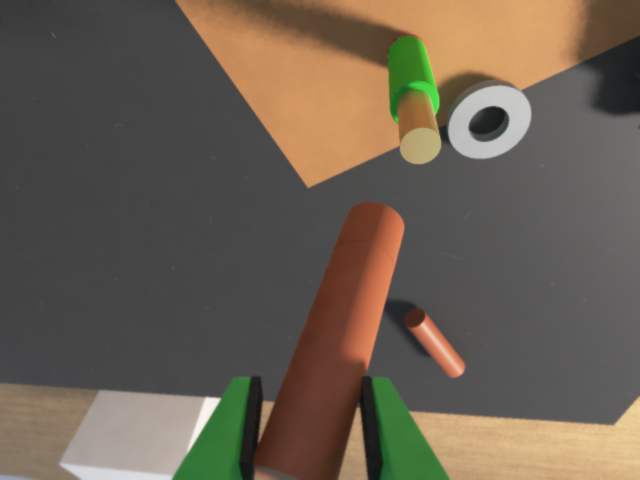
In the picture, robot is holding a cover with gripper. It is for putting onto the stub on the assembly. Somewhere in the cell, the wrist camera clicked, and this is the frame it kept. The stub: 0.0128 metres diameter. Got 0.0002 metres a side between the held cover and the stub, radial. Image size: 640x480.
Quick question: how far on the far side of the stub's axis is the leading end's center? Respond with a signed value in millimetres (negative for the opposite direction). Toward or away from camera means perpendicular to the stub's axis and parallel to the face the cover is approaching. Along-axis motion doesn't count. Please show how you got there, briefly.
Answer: Leading end at (374, 223), stub at (420, 146)
Gap along the axis ≈ 12.8 mm
Pushed straight on, it lands at (375, 201)
Its miss has a component of 50.7 px further from the camera
Scale that way ≈ 2.51 px/mm
Offset = 50.7 / 2.51 = 20.2 mm
Final answer: 20.2

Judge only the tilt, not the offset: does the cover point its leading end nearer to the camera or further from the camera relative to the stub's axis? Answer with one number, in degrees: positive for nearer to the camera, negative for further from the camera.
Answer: 4

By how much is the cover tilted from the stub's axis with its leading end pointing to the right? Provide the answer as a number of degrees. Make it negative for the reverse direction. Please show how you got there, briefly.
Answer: Leading end at (374, 223)
50 mm back along its center line: (332, 353)
If it were straight, that would be at (372, 350)
The difference has a component of 41.4 px to the left
At about 3.93 px/mm, that's 41.4 / 3.93 = 10.5 mm
Its tail end leans asin(10.5 / 50) = 12° that way, so its leading end points to the right
Final answer: 12

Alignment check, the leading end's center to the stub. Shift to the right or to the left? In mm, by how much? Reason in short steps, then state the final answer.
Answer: Leading end at (374, 223), stub at (420, 146)
Gap along the axis ≈ 12.8 mm
Pushed straight on, it lands at (375, 201)
Its miss has a component of 47.9 px to the left
Scale that way ≈ 2.99 px/mm
Offset = 47.9 / 2.99 = 16.0 mm
Final answer: 16.0 mm right
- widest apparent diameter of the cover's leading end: 59 px
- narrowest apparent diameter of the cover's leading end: 41 px
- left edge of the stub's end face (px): (400, 148)
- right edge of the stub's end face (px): (441, 144)
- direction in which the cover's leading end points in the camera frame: [0.32, -0.71, 0.62]
